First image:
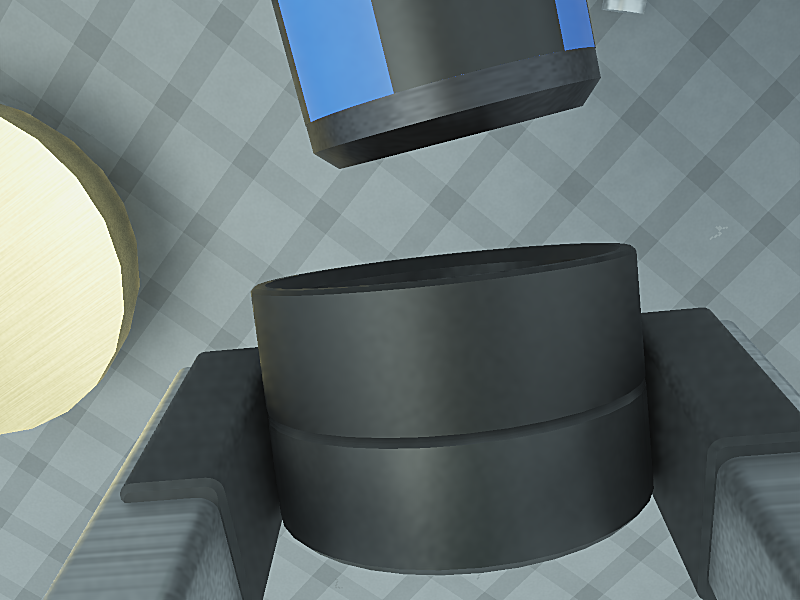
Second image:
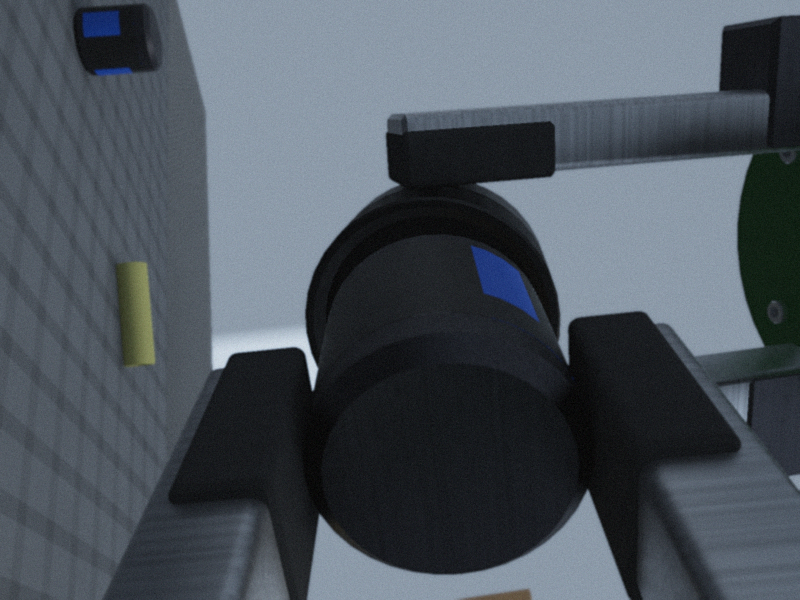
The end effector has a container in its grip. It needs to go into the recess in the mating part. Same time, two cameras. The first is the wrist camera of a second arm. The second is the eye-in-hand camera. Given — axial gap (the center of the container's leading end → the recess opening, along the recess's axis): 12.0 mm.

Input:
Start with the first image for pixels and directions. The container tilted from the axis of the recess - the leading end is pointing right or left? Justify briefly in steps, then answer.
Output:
Leading end at (458,138)
10 mm back along its center line: (433,32)
If it were straight, that would be at (447,31)
The difference has a component of 13.9 px left
At about 10.64 px/mm, that's 13.9 / 10.64 = 1.3 mm
Its back end leans asin(1.3 / 10) = 7° that way, so its leading end points right
So: right
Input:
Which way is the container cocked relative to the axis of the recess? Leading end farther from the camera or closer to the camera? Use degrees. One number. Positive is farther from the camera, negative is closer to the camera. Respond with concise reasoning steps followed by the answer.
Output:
Leading end at (458,138)
10 mm back along its center line: (433,32)
If it were straight, that would be at (447,31)
The difference has a component of 2.5 px closer to the camera
At about 2.58 px/mm, that's 2.5 / 2.58 = 1.0 mm
Its back end leans asin(1.0 / 10) = 6° that way, so its leading end points farther from the camera
So: 6
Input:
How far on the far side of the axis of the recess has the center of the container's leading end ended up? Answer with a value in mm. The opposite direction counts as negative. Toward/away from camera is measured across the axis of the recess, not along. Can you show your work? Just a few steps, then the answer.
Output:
The first image: leading end at (458,138), recess at (439,264)
The second image: leading end at (434,331), recess at (430,325)
Let g be the gap along the axis, d the offset away from the first image's camera, and s the offset to the right in the first image
s ≈ 3.1 mm
In the first image it looks 11.9 mm out along the axis: 1.0 g + 0.06 d = 11.9
In the second image it looks 0.7 mm across the axis (right is positive): -0.97 d - 0.22 s = 0.7
Solving: g = 12.0 mm, d = -1.4 mm
So: -1.4
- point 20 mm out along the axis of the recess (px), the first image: (418,60)
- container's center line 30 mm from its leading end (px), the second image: (449,470)
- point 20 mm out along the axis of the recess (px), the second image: (419,376)
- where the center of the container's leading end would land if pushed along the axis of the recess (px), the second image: (439,305)
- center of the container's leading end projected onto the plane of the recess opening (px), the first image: (470,261)
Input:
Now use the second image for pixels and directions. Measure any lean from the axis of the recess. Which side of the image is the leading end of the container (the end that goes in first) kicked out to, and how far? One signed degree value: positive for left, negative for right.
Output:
7°
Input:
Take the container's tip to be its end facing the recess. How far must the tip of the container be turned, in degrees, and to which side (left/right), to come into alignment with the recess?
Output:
7 degrees, right
